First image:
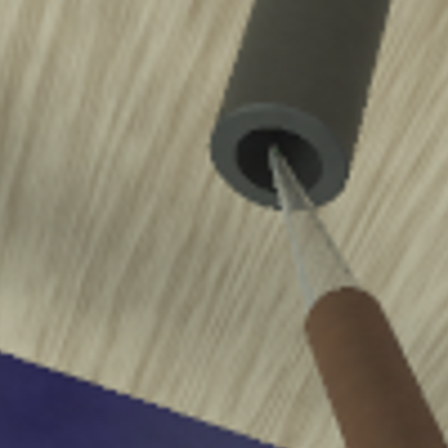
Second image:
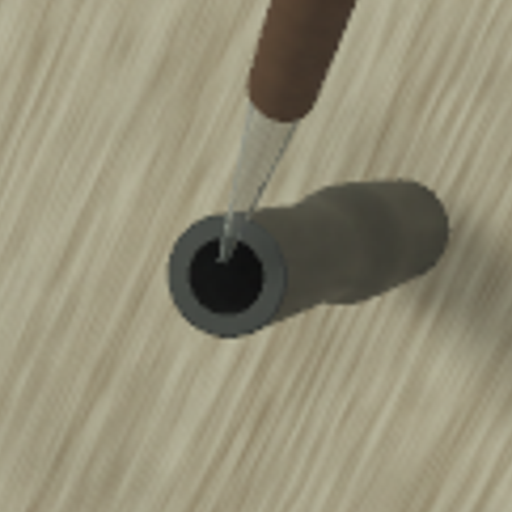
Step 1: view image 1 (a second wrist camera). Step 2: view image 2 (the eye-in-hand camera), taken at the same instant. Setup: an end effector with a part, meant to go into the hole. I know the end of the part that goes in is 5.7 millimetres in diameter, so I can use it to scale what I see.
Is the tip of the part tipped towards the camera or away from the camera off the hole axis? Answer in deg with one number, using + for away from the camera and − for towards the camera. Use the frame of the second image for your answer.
28
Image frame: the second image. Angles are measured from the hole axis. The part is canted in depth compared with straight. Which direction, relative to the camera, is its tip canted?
Away from the camera
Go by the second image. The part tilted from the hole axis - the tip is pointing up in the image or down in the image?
down
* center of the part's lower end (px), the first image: (273, 150)
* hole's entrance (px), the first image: (278, 162)
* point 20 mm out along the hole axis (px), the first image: (241, 296)
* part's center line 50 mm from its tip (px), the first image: (347, 329)
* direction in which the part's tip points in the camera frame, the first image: [-0.21, -0.50, 0.84]
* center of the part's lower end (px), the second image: (223, 259)
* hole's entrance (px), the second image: (225, 276)
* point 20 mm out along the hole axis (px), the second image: (176, 289)
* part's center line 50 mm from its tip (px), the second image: (283, 84)
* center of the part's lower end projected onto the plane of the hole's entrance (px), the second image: (224, 259)
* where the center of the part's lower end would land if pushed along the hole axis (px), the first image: (274, 146)
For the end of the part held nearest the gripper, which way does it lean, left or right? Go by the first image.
right
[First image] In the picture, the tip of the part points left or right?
left
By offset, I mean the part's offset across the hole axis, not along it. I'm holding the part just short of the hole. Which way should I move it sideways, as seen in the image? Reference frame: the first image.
Right.
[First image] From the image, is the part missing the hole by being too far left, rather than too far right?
Yes
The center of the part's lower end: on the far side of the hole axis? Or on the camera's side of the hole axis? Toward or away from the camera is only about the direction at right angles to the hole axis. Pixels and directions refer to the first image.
camera's side
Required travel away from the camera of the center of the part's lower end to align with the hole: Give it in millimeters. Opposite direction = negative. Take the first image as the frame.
2.0
